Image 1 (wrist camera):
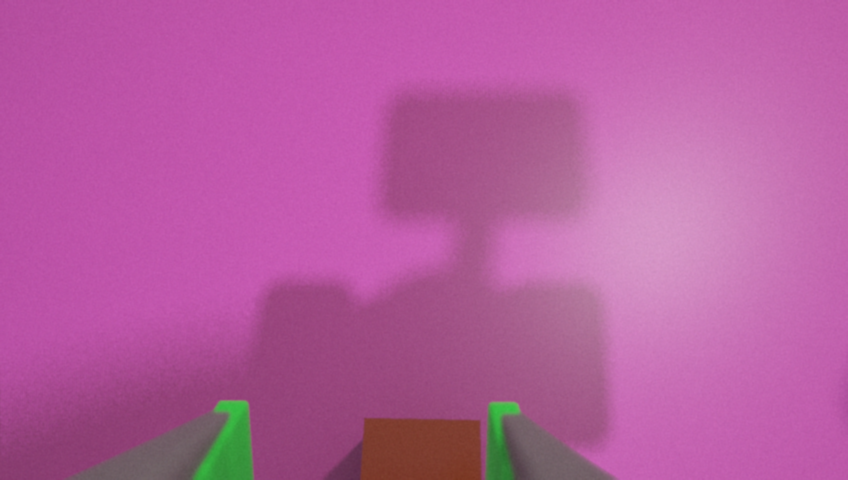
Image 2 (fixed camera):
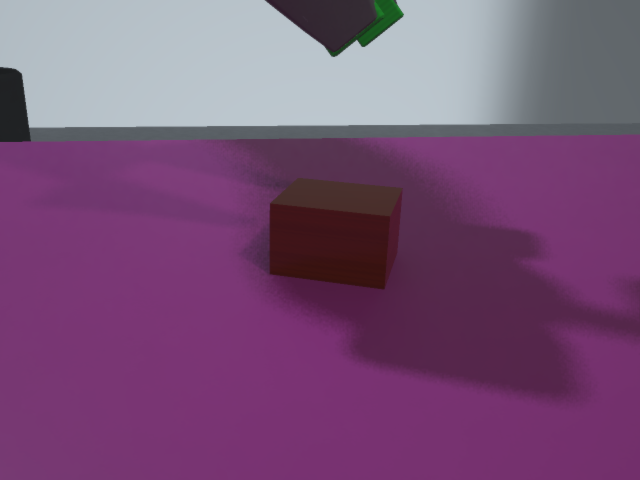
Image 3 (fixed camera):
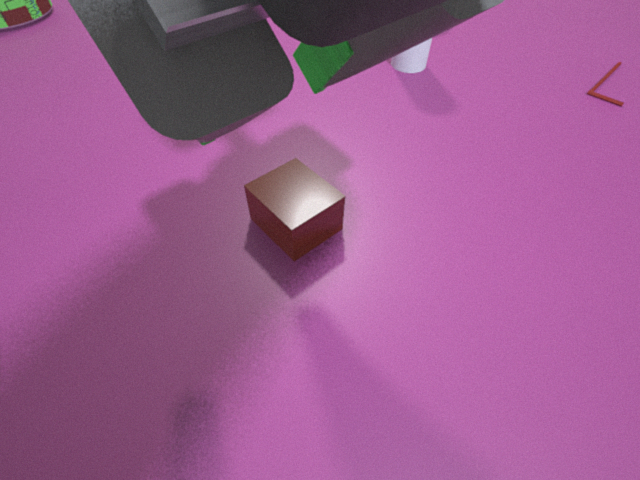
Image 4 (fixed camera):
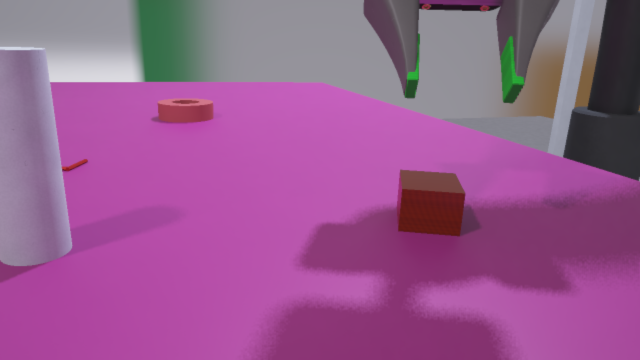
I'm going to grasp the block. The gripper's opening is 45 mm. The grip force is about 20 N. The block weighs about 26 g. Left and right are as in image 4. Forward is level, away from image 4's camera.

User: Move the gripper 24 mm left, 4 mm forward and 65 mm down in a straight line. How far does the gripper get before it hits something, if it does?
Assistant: About 49 mm
